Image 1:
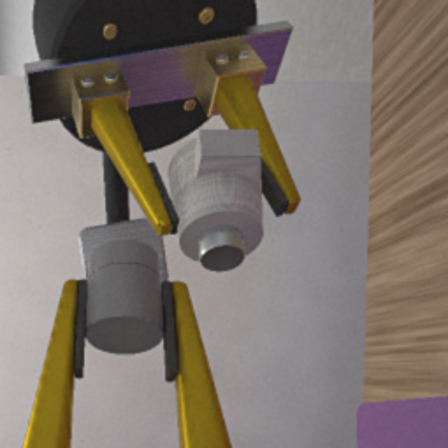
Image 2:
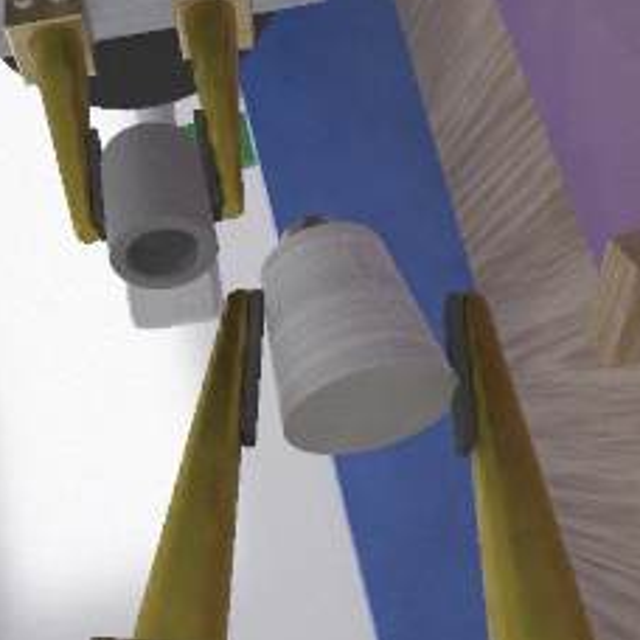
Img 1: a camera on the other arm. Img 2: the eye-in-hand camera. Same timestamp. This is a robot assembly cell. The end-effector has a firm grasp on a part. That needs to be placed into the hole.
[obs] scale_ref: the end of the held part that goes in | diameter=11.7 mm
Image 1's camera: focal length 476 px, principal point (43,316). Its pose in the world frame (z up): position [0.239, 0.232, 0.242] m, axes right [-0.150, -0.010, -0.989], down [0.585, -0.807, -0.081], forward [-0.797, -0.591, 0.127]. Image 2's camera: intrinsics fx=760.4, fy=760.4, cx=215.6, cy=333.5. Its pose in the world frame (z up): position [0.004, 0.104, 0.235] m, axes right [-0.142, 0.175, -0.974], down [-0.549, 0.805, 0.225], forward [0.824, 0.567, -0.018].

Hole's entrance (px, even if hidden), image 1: (123,261)
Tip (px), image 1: (222,259)
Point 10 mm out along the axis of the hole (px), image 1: (123,234)
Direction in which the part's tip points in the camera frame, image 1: [-0.12, 0.84, -0.53]
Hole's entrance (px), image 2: (164,256)
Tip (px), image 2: (311,236)
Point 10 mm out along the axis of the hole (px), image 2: (170,301)
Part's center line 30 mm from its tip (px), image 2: (360,380)
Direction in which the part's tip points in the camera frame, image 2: [-0.18, -0.81, 0.56]
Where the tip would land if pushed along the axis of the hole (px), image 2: (311,235)
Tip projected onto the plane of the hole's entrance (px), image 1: (222,260)
